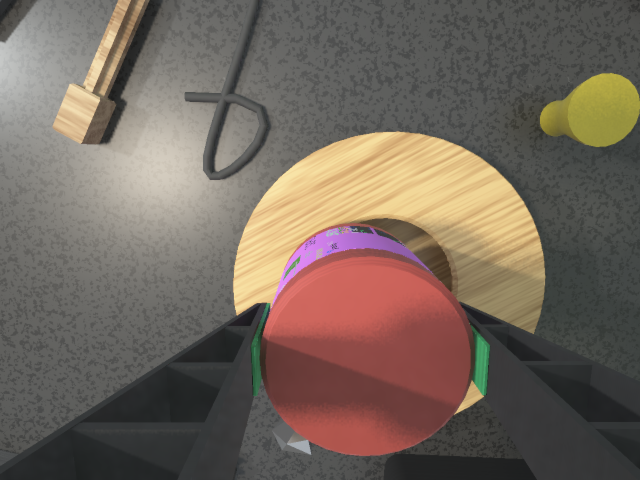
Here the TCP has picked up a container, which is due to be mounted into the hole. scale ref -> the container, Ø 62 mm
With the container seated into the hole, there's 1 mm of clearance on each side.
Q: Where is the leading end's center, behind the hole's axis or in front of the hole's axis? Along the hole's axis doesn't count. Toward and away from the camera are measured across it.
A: in front
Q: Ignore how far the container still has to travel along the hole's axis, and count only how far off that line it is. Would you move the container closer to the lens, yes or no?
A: No
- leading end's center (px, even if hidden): (351, 292)
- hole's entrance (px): (382, 288)
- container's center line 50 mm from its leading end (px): (362, 344)
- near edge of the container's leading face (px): (328, 231)
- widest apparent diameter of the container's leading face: 133 px
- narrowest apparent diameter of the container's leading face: 126 px
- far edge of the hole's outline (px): (404, 350)
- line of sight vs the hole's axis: 20 deg
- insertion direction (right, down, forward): [0.02, -0.18, 0.98]
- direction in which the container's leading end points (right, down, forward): [0.02, -0.18, 0.98]
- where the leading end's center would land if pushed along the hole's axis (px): (350, 287)
